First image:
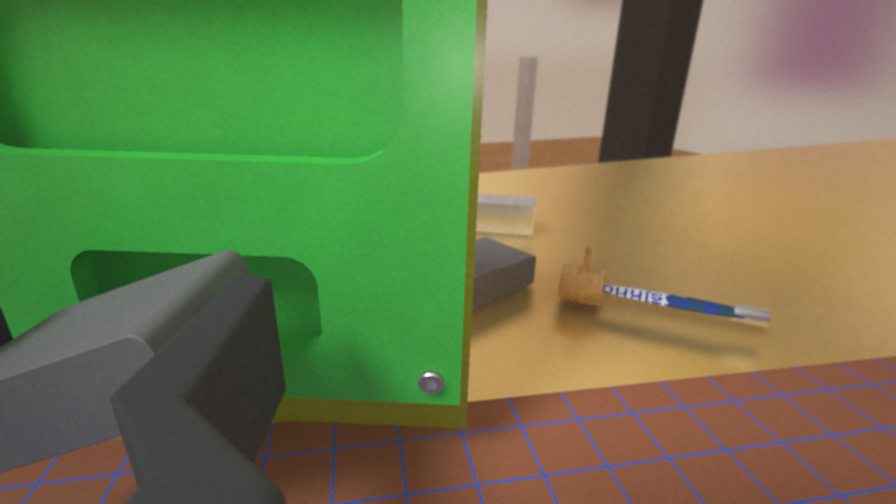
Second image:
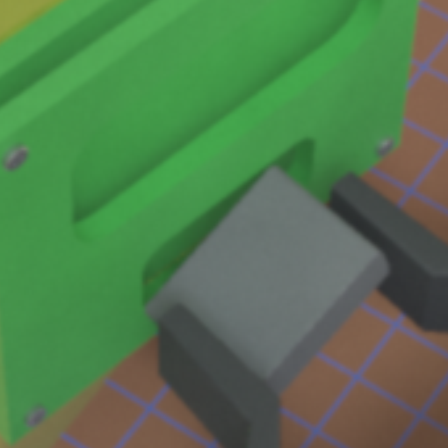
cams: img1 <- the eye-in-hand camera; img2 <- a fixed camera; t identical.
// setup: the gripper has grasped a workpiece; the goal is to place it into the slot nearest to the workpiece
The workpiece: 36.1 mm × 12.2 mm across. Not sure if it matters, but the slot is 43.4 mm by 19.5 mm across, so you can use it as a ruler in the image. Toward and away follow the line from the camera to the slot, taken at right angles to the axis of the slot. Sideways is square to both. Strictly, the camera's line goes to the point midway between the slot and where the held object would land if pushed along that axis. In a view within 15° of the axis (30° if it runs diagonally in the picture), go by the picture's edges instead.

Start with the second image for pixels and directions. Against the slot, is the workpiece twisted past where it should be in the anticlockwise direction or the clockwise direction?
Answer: anticlockwise
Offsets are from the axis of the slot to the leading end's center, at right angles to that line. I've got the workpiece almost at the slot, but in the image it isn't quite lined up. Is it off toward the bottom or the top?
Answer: bottom
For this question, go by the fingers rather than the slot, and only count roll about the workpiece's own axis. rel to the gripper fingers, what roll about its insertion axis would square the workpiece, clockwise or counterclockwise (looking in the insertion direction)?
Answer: clockwise
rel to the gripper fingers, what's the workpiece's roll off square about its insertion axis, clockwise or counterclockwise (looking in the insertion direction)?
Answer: counterclockwise
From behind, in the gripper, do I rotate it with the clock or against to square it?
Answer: with
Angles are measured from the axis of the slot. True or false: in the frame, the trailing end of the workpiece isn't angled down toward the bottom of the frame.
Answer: True
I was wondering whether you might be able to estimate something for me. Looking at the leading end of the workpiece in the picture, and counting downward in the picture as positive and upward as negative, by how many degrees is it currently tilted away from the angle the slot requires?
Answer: +2°
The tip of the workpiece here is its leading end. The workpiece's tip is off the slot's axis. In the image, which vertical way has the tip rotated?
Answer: Down
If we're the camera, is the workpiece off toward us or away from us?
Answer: toward us
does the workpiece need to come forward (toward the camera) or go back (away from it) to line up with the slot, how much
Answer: back, 2.0 mm
